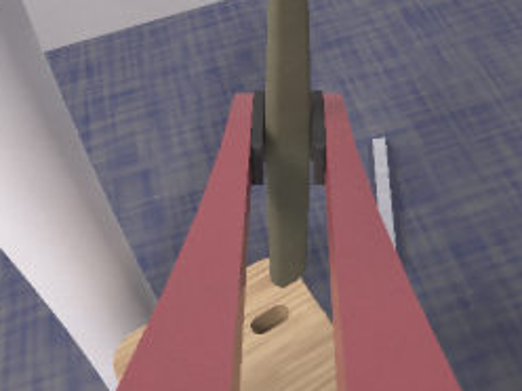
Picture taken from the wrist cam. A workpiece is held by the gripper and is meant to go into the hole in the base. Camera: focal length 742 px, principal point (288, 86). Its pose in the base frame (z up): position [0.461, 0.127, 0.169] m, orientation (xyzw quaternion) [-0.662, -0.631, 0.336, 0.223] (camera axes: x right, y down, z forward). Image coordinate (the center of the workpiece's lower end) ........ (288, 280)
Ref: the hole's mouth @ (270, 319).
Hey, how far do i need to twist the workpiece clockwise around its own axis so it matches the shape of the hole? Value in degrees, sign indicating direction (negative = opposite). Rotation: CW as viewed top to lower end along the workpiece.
+1

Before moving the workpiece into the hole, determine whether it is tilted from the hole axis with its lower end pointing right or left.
Left

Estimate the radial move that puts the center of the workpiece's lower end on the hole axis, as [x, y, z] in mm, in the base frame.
[0.6, -7.1, 0.0]

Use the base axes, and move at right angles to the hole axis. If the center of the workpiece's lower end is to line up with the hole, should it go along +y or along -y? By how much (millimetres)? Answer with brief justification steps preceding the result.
Move right ≈ -7.0 mm, along [-0.31, 0.95, 0.00]
Move farther from the camera ≈ 1.6 mm, along [-0.95, -0.31, 0.00]
y: -7.0 × 0.95 + 1.6 × -0.31 = -7.1 mm
Answer: -y, 7.1 mm

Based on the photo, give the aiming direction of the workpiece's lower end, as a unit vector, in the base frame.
[-0.12, -0.17, -0.98]

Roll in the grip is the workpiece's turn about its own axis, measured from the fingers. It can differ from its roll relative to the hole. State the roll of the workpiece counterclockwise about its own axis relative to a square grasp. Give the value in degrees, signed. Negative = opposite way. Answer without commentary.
+30

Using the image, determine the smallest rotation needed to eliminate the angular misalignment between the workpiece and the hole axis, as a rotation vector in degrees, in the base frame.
[10, -7, 0]

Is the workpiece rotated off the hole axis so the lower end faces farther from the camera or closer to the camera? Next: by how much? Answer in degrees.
Farther, 10°

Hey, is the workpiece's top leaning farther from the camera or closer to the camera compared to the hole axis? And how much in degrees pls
Closer, 10°
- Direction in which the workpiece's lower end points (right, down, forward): [0.00, 0.64, 0.77]
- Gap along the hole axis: 15.9 mm
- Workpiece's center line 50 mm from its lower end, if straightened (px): (244, 133)
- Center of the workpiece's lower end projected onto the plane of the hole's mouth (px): (298, 315)
